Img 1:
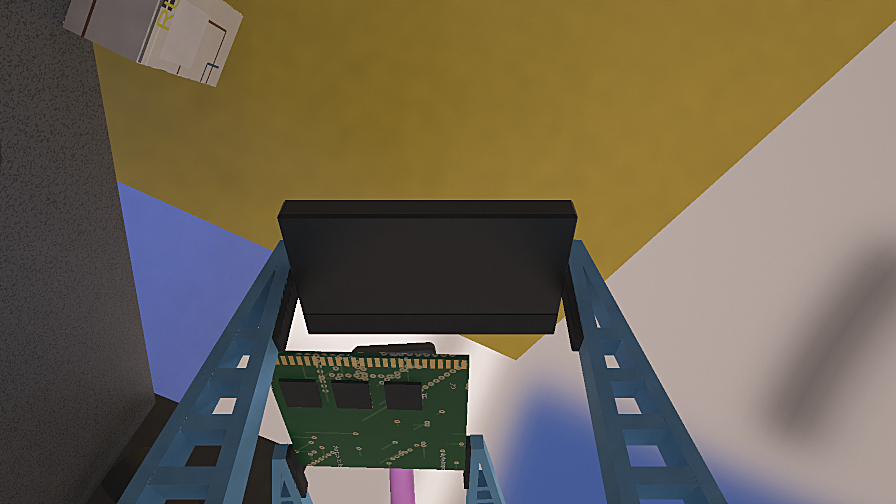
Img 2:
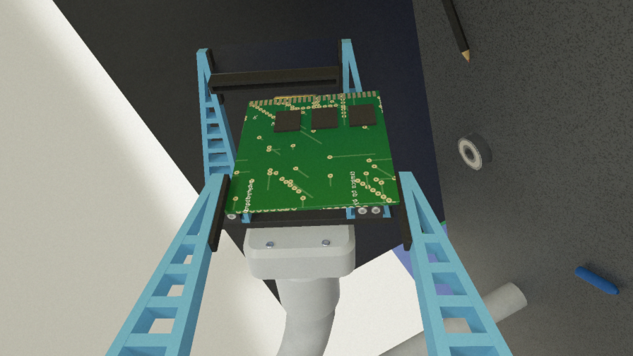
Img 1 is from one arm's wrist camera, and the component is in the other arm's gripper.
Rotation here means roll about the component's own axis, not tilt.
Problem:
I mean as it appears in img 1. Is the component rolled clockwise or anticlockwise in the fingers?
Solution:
Clockwise
